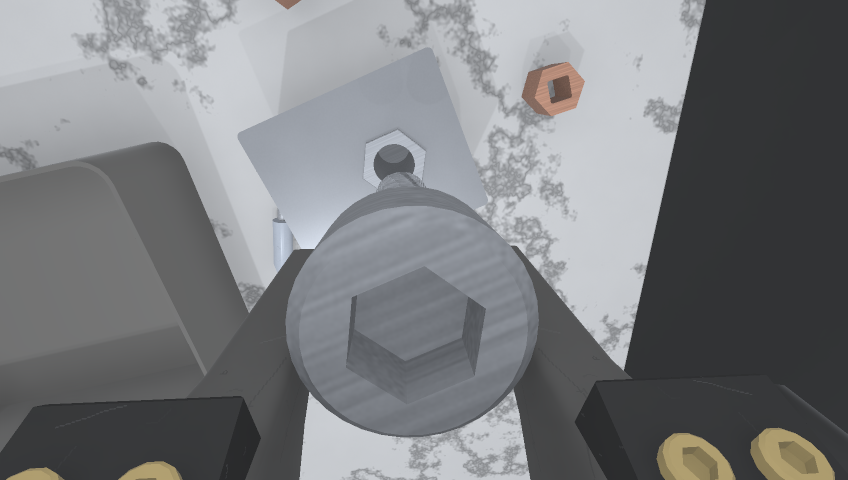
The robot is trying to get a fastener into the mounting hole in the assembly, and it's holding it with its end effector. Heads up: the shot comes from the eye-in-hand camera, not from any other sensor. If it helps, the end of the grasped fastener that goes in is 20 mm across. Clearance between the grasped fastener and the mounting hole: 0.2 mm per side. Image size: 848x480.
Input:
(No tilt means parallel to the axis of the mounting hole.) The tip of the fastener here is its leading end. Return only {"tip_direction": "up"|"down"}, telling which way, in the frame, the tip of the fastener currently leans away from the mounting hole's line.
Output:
{"tip_direction": "down"}
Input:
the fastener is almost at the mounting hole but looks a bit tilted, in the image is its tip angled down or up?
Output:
its tip is angled down.
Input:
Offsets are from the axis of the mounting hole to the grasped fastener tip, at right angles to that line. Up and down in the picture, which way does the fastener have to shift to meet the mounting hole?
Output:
Up
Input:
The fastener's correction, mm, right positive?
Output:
-2 mm
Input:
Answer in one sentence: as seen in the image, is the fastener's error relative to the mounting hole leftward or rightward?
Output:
Its error is rightward.
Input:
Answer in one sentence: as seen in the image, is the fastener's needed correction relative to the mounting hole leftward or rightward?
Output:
Its needed correction is leftward.
